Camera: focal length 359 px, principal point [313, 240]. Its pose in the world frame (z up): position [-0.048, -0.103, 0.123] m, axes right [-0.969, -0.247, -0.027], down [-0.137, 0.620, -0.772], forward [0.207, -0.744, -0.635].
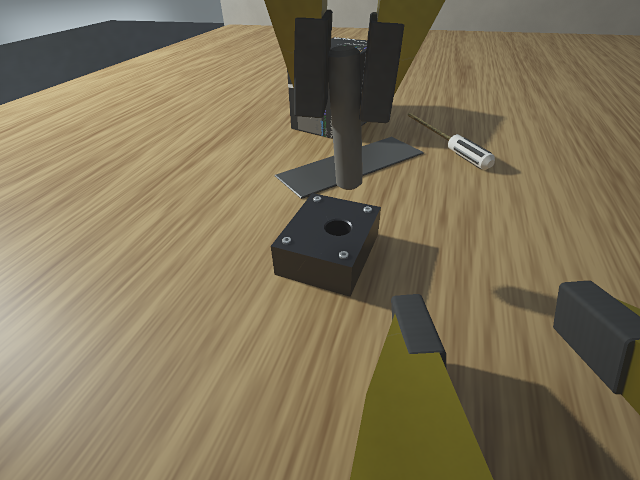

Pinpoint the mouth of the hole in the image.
[338, 226]

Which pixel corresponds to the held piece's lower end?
[349, 185]

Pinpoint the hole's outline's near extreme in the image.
[337, 234]

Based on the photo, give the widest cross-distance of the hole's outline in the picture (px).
26 px

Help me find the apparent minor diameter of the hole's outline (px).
16 px

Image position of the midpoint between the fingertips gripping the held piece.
[342, 110]

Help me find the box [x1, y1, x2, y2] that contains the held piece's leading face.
[340, 180, 358, 190]

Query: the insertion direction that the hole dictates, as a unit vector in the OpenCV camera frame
[0.03, 0.77, 0.63]

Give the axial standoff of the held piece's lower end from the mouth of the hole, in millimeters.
22 mm

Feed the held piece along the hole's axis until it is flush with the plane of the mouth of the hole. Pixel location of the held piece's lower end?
[347, 225]

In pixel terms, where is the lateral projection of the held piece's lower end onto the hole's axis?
[338, 186]

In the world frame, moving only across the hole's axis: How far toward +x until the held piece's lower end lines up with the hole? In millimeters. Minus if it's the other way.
4

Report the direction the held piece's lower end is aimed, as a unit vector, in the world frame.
[-0.08, -0.01, -1.00]

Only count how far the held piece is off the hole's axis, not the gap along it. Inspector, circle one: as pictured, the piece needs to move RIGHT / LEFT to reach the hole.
Left

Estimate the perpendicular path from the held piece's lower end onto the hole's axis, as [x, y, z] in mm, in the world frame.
[4.3, 2.0, 0.0]

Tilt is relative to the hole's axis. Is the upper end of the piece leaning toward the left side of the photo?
Yes

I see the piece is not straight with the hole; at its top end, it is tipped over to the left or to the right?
It is tipped to the left.
